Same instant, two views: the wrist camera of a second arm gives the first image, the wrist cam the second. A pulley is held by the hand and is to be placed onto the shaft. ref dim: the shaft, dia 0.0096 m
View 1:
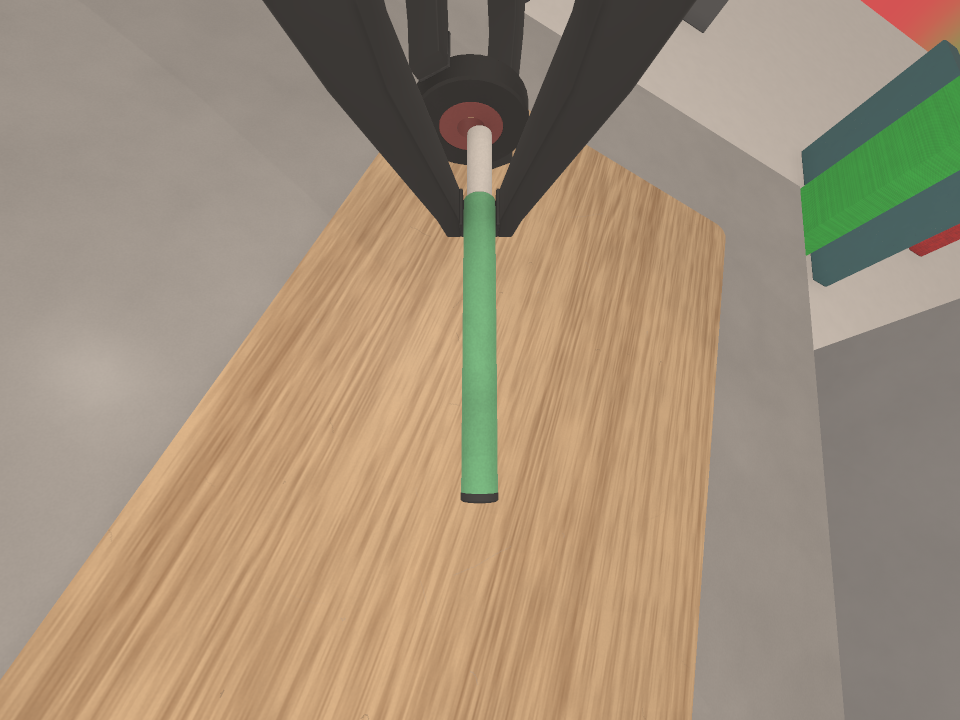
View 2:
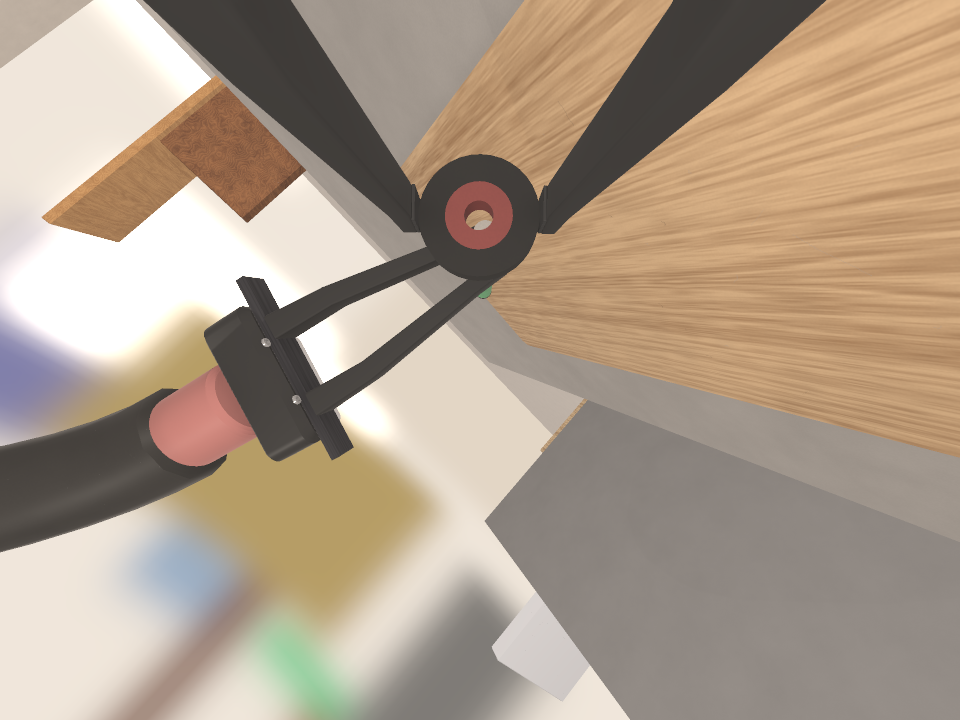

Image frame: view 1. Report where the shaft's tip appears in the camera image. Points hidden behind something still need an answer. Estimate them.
[479, 134]

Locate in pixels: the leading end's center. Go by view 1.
[471, 128]

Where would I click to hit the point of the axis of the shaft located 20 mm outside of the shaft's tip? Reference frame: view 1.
[479, 92]

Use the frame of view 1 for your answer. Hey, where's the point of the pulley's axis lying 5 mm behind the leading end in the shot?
[470, 116]

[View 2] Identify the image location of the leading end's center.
[479, 223]

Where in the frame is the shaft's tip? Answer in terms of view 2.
[485, 232]

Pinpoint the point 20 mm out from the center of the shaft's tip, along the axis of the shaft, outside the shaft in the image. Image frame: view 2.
[485, 214]

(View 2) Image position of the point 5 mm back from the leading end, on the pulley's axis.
[479, 219]

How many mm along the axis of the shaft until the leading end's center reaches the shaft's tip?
2.4 mm

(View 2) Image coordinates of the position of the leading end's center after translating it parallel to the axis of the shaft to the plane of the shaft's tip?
[479, 225]

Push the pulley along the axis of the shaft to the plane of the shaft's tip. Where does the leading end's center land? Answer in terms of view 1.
[471, 133]

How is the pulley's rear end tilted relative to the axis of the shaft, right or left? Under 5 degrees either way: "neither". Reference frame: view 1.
neither

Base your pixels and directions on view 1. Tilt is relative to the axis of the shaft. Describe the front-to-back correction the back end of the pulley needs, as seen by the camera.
Leaning away from the camera

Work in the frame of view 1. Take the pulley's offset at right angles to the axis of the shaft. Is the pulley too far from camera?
No
